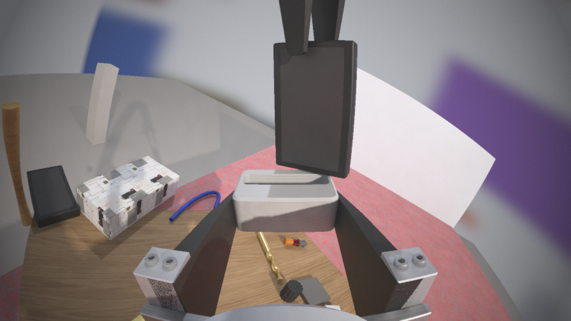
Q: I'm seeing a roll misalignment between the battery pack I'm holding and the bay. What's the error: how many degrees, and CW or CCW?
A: 28° CW
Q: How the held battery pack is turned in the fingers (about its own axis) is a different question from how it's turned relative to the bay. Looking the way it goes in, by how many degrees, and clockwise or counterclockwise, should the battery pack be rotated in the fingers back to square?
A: It should be rotated 29° clockwise back to square.
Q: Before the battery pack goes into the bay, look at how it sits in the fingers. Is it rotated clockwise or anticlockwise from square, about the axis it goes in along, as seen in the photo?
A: It's rotated anticlockwise from square.
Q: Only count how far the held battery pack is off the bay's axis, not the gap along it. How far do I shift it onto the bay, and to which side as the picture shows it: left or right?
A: 19.4 mm to the left
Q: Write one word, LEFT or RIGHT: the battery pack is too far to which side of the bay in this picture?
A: RIGHT
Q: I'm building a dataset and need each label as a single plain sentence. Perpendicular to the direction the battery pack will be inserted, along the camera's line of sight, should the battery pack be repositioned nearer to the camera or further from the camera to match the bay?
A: It should be repositioned nearer to the camera.
